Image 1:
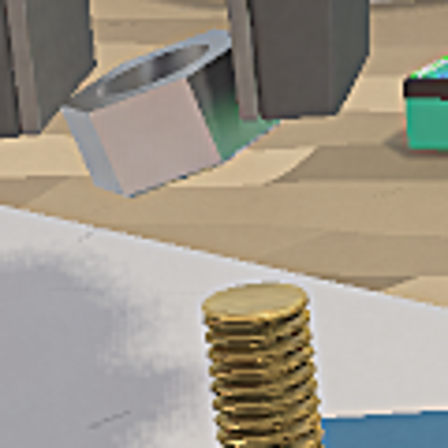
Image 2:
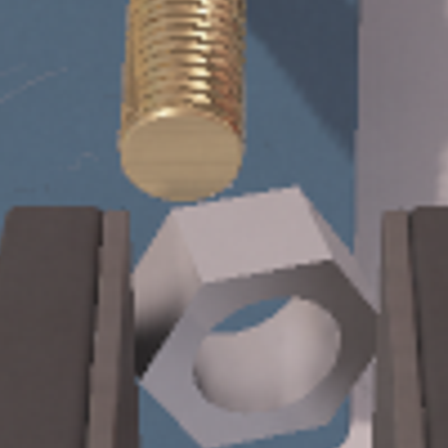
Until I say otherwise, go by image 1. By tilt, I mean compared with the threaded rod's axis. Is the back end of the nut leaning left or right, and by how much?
Left, 16°
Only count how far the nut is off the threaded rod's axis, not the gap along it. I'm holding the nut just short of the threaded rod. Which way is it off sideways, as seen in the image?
Left.
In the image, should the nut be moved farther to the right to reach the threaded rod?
Yes
